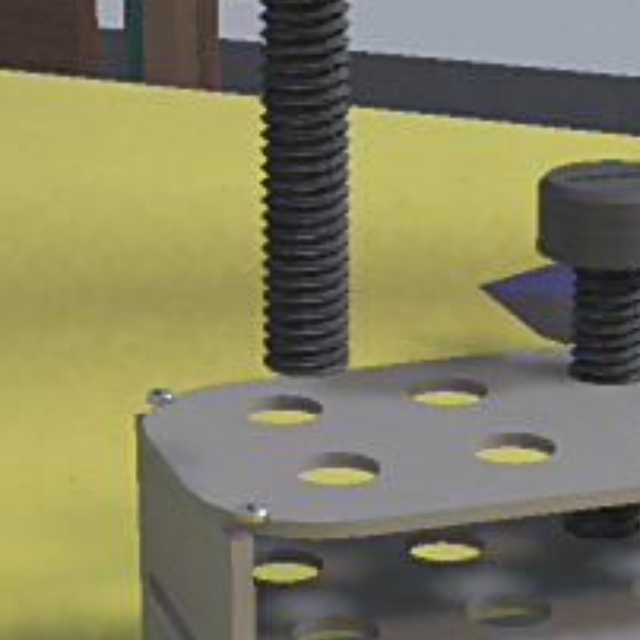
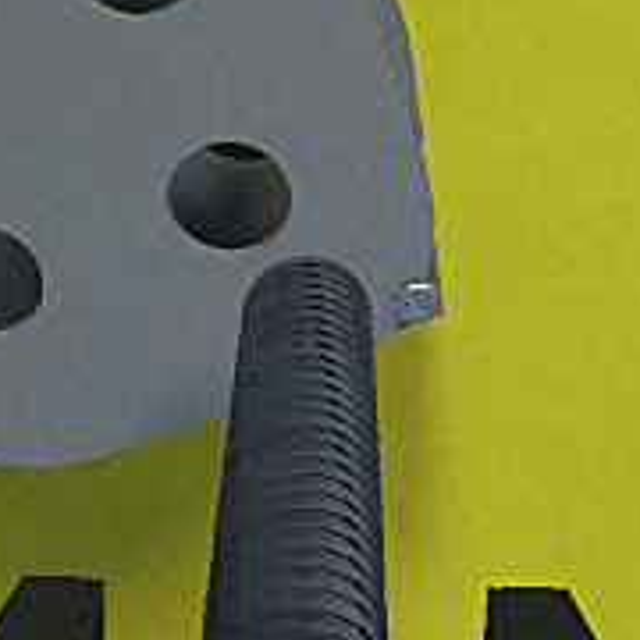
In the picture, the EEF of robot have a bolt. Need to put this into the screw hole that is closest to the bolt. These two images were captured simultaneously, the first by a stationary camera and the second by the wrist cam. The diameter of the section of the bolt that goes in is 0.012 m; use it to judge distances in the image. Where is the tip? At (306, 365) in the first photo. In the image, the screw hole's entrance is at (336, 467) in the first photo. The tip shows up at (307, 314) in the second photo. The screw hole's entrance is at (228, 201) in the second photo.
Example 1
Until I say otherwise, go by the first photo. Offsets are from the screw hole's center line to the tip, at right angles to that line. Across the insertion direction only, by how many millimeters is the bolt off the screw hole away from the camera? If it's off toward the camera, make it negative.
-7.9 mm
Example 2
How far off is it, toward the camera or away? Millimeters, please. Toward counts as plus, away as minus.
+7.9 mm
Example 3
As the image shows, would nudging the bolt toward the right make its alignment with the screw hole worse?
No
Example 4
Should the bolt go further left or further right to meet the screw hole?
right
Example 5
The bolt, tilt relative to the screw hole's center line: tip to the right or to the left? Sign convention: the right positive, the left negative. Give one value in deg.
0
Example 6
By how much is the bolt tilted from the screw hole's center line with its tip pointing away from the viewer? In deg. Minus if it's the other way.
0
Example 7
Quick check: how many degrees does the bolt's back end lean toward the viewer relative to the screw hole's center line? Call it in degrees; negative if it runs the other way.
0
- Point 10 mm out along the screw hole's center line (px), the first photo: (336, 399)
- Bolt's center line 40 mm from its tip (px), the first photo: (304, 66)
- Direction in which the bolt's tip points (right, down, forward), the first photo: [0.03, 0.94, 0.35]
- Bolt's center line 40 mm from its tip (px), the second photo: (297, 577)
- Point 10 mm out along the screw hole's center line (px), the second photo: (222, 241)
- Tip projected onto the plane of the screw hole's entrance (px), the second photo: (310, 236)
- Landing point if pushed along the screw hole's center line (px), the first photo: (307, 488)
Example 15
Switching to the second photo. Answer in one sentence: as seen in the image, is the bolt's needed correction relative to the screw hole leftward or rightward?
Its needed correction is leftward.
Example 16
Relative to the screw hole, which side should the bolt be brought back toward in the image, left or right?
Left
